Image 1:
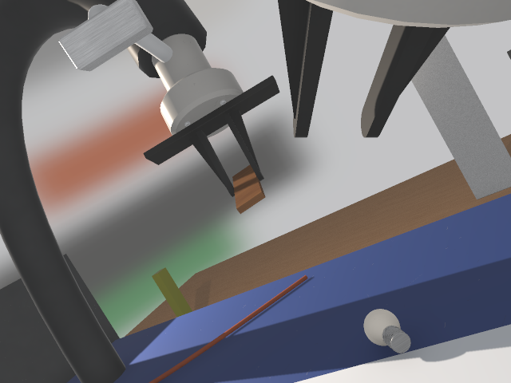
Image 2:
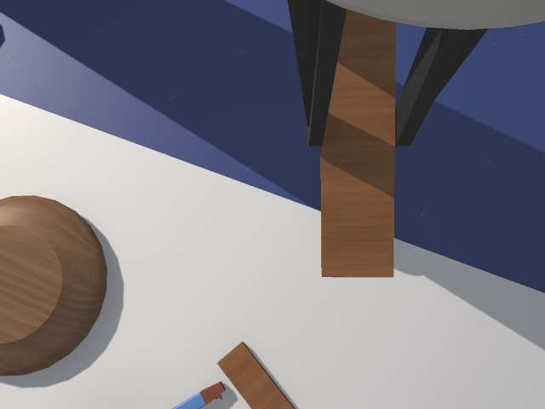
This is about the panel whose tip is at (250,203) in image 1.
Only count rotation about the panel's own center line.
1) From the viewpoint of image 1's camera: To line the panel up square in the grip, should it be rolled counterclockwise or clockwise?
Clockwise
